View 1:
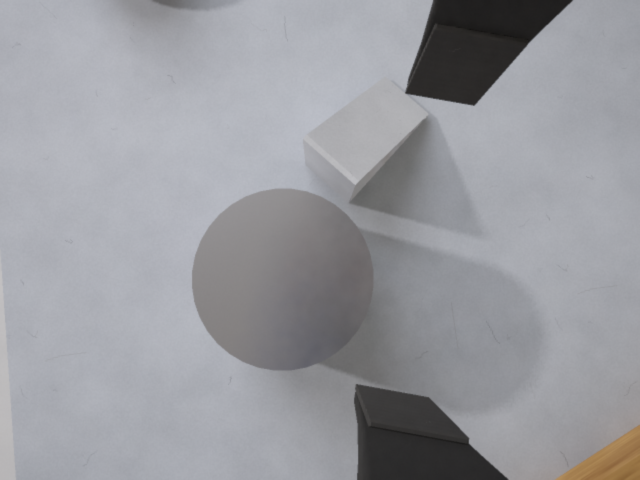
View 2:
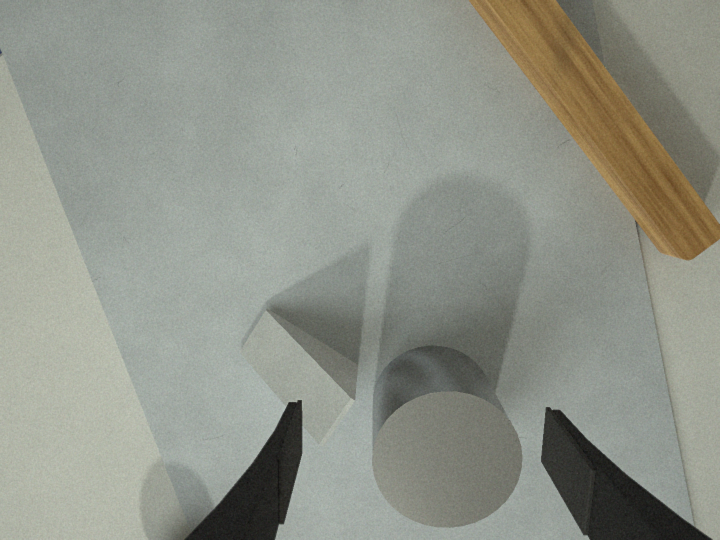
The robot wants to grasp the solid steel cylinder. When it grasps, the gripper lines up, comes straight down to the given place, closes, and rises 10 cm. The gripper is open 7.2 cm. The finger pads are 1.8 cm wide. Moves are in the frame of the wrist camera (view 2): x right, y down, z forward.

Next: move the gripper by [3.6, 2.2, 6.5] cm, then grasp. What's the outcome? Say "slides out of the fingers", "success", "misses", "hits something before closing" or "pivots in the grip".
hits something before closing

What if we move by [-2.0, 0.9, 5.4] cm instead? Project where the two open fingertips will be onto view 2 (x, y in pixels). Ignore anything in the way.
[268, 408] and [445, 413]

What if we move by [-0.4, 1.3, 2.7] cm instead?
[299, 438] and [503, 444]

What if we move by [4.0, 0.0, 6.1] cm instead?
[413, 381] and [585, 386]

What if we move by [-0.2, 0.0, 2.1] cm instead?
[304, 407] and [514, 413]

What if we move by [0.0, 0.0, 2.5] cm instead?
[310, 404] and [517, 411]

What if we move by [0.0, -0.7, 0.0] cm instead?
[302, 402] and [542, 409]
